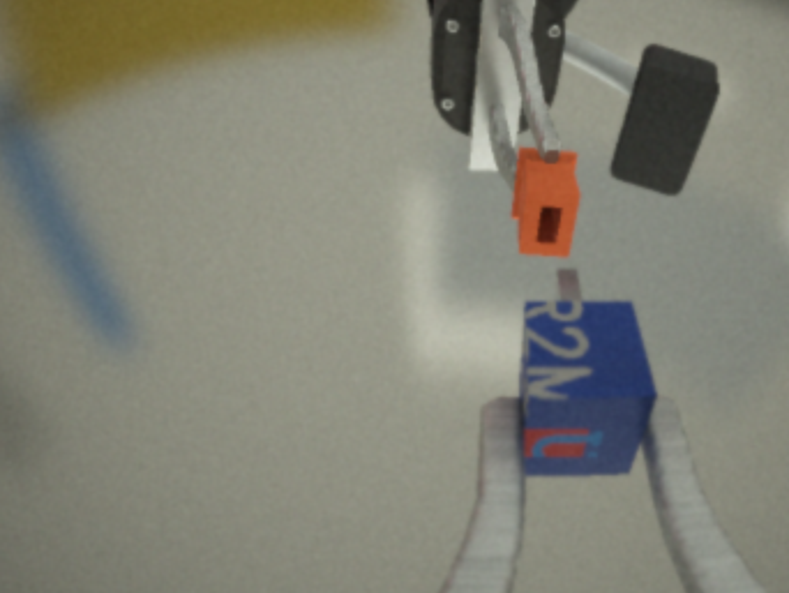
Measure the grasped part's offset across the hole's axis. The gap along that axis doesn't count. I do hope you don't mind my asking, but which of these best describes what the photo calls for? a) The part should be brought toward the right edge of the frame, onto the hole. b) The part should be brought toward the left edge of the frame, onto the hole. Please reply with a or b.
b
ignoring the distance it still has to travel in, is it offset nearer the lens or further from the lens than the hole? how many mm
nearer the lens, 4.0 mm
